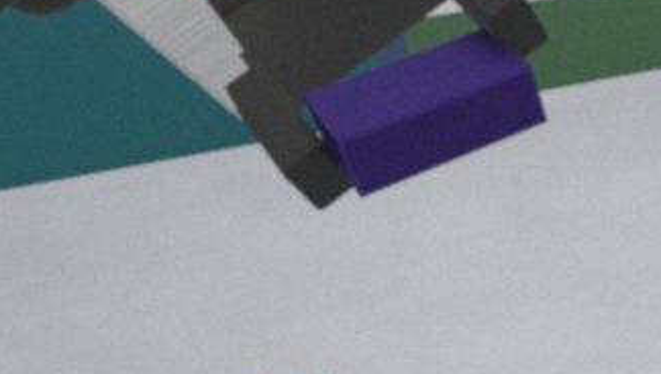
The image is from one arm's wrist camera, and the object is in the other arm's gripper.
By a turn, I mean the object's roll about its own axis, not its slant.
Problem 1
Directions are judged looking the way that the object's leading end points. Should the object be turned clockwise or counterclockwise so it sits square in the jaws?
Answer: Clockwise
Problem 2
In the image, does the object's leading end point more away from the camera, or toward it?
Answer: Toward
